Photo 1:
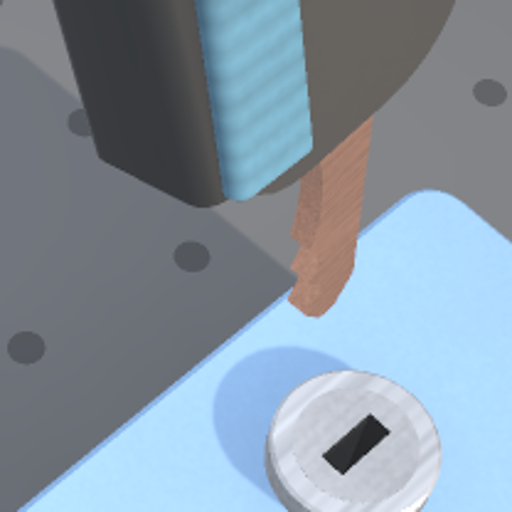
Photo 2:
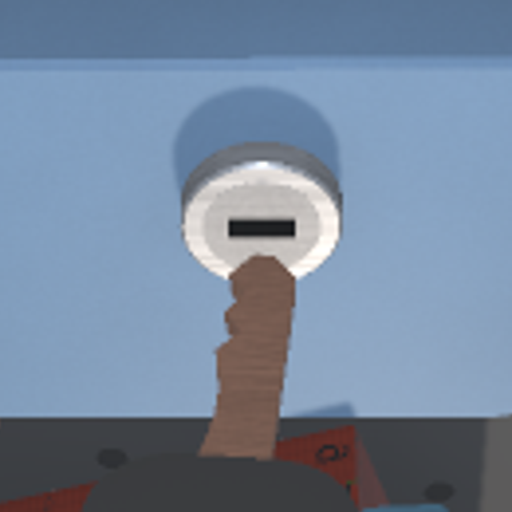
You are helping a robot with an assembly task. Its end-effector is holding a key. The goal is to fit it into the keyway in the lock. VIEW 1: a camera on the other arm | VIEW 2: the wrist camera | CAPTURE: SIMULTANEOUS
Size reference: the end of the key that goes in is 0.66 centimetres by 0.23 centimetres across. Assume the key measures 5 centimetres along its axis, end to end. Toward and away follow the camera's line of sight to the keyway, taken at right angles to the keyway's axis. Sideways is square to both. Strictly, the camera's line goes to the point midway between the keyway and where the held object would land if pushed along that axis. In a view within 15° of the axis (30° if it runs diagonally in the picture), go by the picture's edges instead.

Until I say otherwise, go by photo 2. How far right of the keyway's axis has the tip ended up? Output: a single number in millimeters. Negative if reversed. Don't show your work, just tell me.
+0.3

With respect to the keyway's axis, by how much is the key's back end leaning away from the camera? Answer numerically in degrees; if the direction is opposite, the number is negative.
-4

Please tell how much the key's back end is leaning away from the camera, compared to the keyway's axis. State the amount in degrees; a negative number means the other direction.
-4

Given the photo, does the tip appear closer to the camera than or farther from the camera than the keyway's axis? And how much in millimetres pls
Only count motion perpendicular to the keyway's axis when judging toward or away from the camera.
Closer, 9.0 mm

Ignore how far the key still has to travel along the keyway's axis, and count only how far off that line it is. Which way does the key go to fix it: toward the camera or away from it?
Away from the camera, 9.0 mm.
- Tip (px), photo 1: (317, 303)
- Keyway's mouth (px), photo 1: (356, 444)
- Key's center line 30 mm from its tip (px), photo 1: (335, 101)
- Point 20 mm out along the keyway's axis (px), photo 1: (399, 342)
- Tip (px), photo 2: (264, 264)
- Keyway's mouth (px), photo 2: (261, 228)
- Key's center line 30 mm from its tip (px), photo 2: (227, 492)
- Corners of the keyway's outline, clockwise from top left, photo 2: (227, 218), (295, 217), (295, 238), (227, 238)
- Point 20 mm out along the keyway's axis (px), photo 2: (262, 365)
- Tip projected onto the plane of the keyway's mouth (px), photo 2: (263, 161)
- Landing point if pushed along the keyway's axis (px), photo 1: (292, 383)
